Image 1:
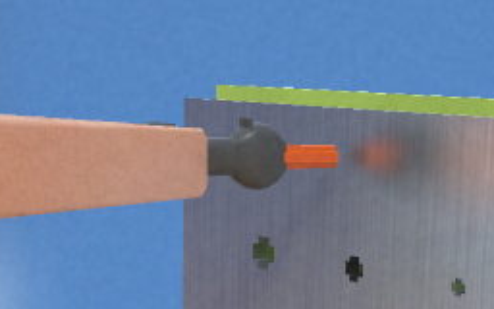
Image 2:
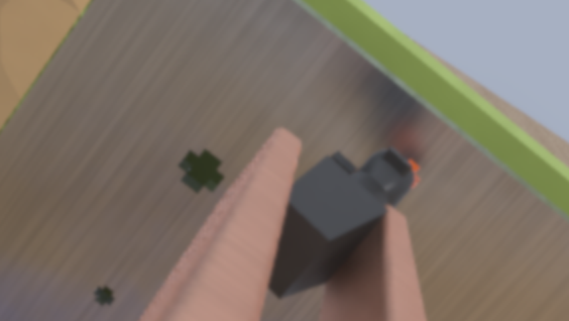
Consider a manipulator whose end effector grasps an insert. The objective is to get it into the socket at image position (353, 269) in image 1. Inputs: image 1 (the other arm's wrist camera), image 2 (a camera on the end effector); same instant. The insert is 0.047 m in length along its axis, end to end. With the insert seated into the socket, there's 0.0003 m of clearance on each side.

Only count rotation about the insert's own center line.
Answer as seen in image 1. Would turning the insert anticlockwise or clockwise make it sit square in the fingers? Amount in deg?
0°

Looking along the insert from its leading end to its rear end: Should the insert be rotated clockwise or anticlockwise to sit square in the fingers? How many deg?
0°

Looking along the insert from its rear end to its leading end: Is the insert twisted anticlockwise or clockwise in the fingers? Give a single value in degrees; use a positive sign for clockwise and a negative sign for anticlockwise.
0

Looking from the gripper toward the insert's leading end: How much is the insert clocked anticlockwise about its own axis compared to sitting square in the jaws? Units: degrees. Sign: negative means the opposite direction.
0
